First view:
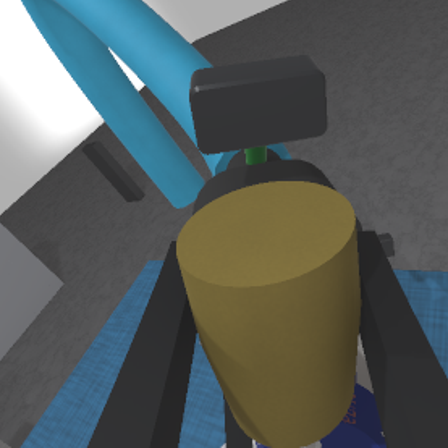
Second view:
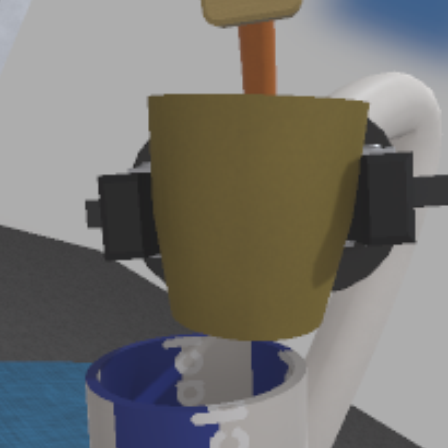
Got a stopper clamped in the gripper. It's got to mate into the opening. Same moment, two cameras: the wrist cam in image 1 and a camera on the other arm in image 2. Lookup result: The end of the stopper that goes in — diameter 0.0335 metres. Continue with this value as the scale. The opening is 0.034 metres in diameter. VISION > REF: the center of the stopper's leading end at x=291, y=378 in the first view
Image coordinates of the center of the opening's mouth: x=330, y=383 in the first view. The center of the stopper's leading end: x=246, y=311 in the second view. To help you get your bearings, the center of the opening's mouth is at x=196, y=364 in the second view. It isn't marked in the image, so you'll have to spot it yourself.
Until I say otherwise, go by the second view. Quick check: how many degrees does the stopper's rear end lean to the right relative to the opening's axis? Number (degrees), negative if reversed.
4

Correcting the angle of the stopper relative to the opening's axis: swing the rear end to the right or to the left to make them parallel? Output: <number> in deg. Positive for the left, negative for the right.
4

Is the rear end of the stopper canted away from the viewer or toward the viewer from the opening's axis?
toward

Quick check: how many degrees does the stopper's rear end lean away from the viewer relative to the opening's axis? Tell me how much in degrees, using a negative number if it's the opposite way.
-5

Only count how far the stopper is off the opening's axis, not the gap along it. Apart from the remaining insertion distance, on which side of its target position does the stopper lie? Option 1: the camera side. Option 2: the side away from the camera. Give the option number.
2

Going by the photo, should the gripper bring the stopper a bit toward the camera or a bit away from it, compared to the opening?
A bit toward the camera, 3.4 mm.

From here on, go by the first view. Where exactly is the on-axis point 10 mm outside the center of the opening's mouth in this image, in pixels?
x=328, y=348

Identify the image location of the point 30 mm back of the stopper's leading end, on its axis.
x=270, y=250

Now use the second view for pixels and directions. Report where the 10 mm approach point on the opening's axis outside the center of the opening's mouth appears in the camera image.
x=193, y=308

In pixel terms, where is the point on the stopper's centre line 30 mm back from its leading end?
x=254, y=140

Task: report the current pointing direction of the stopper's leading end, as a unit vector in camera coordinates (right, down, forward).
[-0.03, 0.97, 0.22]

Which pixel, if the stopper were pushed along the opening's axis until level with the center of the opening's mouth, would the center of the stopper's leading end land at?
x=247, y=356

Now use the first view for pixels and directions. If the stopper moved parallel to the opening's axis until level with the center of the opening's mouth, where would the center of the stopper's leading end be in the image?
x=293, y=408

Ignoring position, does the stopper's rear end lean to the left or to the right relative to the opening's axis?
left

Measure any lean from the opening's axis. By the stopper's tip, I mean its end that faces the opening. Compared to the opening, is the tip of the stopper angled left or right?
Right.
